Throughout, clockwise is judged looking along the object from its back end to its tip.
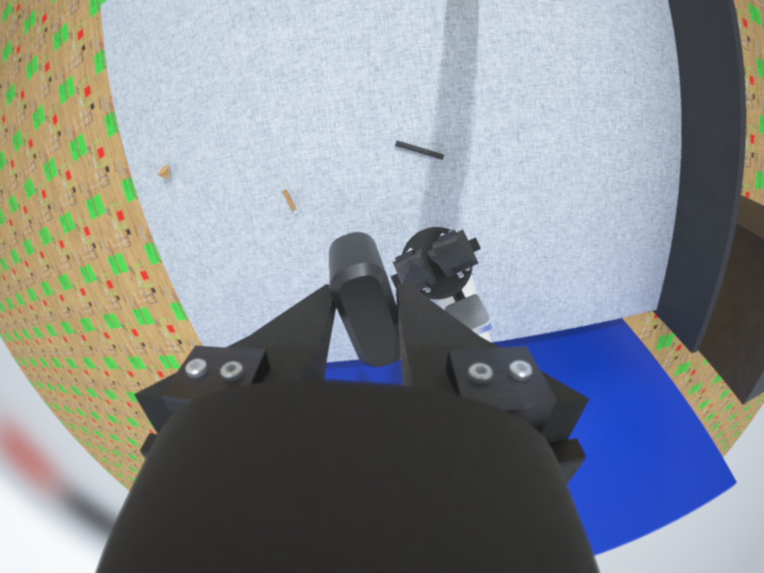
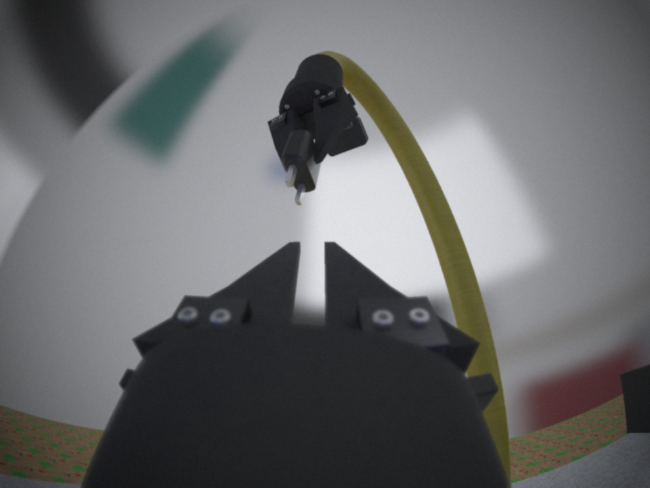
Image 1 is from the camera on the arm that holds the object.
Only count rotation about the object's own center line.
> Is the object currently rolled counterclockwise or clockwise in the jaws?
counterclockwise
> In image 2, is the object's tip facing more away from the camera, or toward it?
toward
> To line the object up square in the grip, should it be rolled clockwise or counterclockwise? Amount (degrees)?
clockwise, 15°
